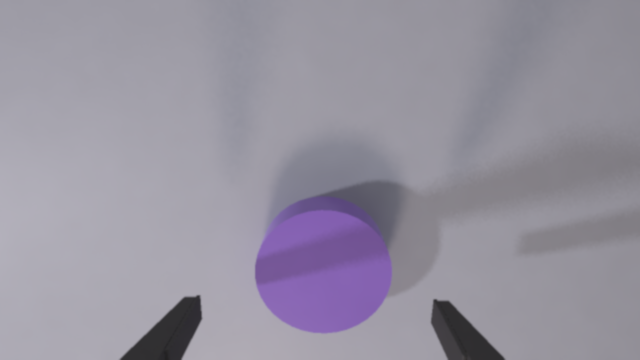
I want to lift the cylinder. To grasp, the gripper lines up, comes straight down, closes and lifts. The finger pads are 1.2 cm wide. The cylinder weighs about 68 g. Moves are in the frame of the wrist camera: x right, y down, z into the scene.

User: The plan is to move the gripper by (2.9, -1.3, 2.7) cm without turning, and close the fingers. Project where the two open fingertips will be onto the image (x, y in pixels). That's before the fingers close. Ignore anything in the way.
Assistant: (275, 262) and (471, 266)

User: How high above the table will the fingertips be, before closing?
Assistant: 0.9 cm

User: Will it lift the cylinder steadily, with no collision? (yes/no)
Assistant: no
